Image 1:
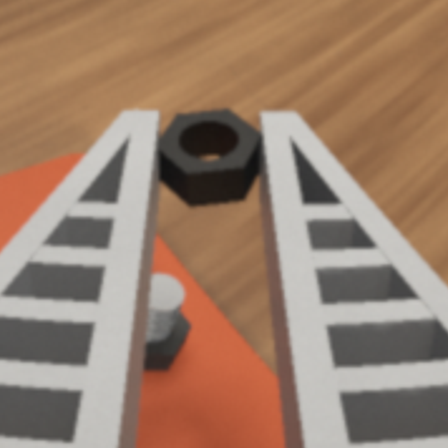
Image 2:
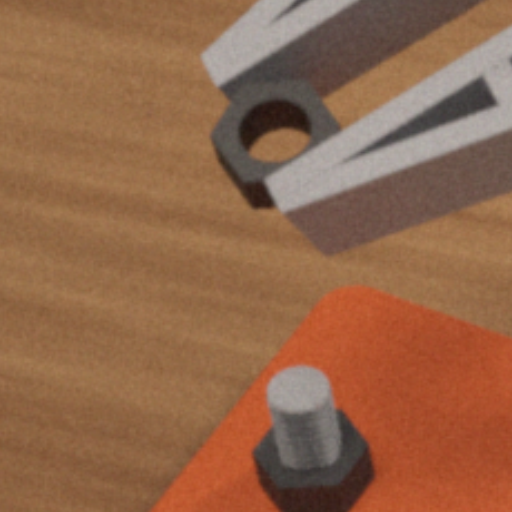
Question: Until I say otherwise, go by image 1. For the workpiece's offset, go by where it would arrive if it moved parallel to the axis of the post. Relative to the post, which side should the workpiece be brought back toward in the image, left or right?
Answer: Left
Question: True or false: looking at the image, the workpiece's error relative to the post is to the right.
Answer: True
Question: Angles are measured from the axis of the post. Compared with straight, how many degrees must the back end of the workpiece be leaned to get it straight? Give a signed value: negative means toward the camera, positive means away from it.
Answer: -3°
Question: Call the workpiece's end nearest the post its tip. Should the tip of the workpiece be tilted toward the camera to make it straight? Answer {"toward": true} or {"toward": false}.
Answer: {"toward": false}
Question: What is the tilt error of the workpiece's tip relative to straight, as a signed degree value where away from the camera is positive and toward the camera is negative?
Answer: -3°
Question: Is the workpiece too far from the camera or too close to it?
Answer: Too close to the camera, by 4 mm.
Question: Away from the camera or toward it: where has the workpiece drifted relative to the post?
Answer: Toward it
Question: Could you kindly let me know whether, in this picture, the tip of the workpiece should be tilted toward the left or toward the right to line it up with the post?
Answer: The tip should be tilted toward the left.
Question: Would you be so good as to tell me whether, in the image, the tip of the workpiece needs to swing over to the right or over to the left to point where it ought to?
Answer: It needs to swing 15° over to the left.
